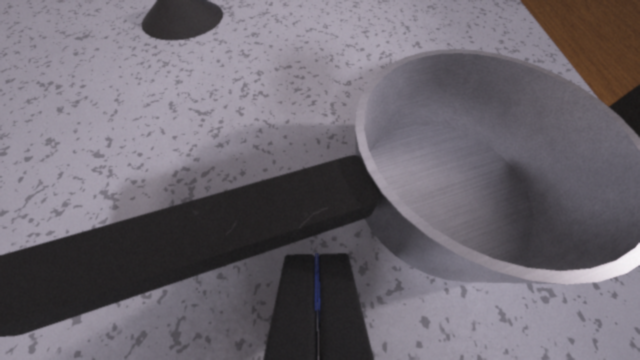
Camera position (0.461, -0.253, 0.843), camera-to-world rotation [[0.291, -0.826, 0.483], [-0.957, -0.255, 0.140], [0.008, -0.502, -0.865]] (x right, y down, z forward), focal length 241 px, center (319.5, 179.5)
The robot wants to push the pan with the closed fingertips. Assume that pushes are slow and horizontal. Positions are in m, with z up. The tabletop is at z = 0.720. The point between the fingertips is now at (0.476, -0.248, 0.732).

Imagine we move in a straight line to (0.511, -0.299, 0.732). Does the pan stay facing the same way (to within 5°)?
No

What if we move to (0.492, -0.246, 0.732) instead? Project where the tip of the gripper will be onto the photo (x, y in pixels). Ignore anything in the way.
(323, 242)

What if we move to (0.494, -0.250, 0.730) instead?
(332, 241)
